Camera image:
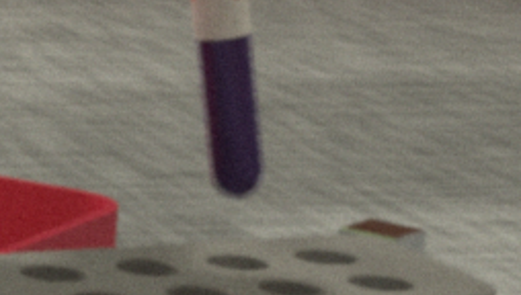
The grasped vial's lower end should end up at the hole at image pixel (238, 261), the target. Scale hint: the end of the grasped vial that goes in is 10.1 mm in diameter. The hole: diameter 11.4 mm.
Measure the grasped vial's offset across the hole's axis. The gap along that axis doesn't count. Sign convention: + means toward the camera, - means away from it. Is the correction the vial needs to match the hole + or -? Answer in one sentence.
The correction is +.

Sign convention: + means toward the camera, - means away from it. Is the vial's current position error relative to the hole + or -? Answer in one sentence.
The error is -.

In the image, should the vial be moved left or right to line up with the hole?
Right

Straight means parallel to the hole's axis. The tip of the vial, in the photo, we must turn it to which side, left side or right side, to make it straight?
left

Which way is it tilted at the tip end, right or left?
right

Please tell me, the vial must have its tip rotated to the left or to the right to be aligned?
To the left.
